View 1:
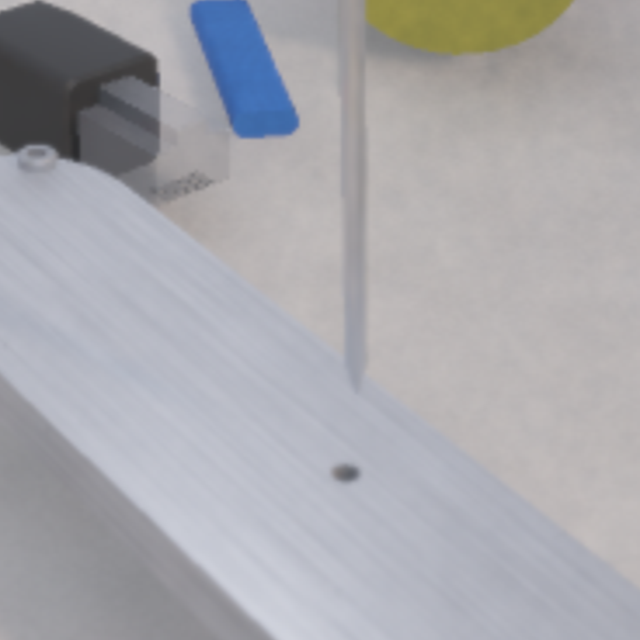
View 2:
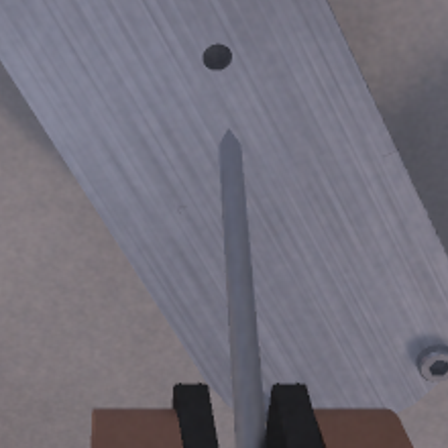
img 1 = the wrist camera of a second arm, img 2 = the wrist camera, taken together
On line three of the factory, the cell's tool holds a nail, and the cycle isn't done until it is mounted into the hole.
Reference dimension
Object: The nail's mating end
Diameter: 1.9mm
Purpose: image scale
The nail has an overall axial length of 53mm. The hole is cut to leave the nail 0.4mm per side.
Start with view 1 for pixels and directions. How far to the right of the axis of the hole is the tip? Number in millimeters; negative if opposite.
1
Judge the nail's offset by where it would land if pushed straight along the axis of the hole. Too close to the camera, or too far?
Too close.
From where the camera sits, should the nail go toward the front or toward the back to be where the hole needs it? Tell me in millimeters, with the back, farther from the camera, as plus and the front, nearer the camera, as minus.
+2 mm
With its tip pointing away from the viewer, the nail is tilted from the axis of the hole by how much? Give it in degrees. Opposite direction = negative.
1.2
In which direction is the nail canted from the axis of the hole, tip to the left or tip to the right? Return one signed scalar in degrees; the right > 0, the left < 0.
3.1
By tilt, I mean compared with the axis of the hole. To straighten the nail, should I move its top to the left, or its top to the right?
Top to the right
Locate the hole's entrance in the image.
(345, 473)
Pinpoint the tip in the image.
(356, 392)
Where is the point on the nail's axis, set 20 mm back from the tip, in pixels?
(353, 169)
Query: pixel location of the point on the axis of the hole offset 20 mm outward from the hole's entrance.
(355, 266)
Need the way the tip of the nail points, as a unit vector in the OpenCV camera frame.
[0.03, 0.72, 0.70]
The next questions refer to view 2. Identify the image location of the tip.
(228, 130)
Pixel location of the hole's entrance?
(217, 57)
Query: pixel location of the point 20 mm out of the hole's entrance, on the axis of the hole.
(239, 173)
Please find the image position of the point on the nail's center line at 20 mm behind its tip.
(239, 272)
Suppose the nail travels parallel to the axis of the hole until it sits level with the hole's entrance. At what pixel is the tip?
(218, 78)
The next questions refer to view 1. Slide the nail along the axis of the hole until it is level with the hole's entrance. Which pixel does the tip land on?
(351, 487)
